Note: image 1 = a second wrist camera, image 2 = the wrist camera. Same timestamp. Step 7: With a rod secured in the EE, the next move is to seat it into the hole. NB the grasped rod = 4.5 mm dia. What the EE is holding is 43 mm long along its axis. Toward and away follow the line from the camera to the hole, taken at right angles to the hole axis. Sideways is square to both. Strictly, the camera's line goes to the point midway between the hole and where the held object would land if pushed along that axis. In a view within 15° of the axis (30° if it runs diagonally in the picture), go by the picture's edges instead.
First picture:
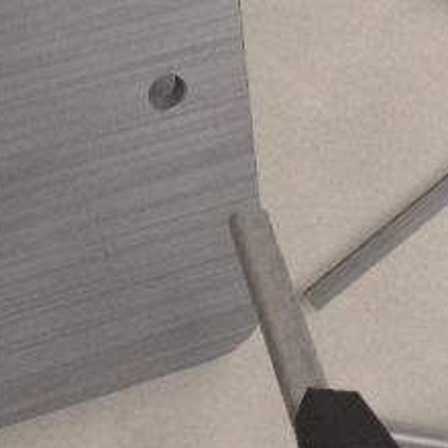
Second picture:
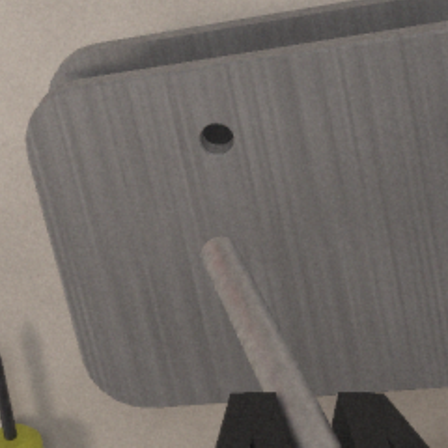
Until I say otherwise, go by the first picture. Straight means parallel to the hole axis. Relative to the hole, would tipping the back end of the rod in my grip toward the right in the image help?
Yes

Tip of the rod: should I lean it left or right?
Left.

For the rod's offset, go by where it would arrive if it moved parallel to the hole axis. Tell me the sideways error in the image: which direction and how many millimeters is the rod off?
Left, 2 mm

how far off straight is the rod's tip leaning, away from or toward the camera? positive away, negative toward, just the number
-12°
